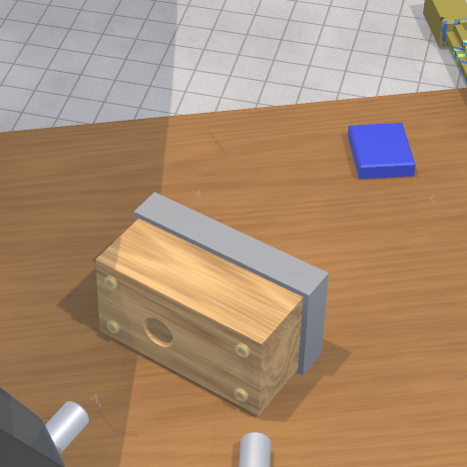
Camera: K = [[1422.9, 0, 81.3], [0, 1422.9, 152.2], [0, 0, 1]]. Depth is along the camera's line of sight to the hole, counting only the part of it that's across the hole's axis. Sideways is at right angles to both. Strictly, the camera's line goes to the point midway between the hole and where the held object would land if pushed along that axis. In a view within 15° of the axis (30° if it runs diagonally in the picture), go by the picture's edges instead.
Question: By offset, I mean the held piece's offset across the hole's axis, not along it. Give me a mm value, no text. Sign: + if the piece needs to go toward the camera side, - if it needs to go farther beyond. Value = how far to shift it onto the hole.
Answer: 1.8

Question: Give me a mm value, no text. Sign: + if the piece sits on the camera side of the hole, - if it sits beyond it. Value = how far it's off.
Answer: -1.8

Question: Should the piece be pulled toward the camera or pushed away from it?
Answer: pulled

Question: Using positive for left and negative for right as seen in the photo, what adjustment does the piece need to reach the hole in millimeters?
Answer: -0.9 mm

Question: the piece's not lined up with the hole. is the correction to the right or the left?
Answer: to the right
